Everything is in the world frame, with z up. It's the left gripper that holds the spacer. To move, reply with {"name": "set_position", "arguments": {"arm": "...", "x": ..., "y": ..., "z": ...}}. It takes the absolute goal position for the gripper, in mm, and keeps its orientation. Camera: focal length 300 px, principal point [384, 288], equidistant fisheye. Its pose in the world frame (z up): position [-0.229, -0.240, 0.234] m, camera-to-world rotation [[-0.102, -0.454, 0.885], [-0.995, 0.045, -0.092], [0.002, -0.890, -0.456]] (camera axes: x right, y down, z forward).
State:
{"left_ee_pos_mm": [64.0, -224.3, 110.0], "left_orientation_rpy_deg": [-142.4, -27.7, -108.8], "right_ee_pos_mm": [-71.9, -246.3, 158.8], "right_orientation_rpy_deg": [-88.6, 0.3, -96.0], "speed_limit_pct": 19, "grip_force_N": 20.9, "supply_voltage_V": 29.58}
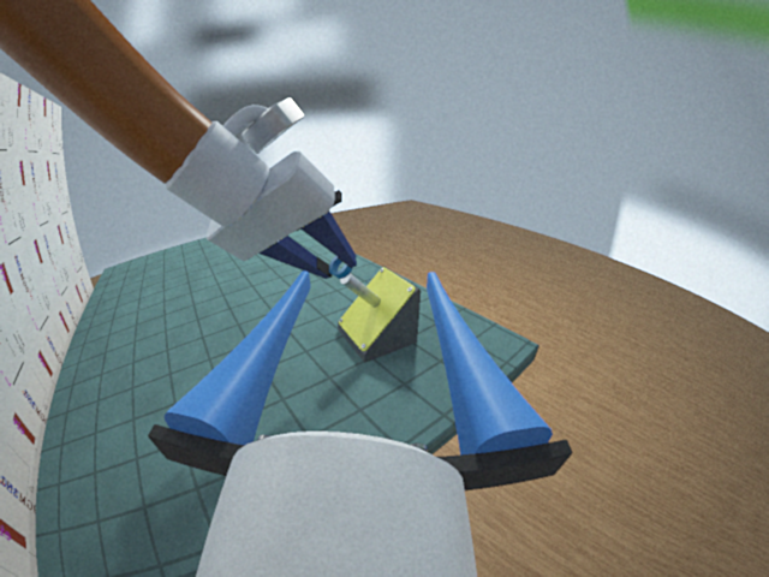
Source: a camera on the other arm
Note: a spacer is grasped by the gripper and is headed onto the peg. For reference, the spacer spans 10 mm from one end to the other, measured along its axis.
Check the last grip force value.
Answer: 20.9 N
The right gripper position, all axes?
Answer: [-71.9, -246.3, 158.8]
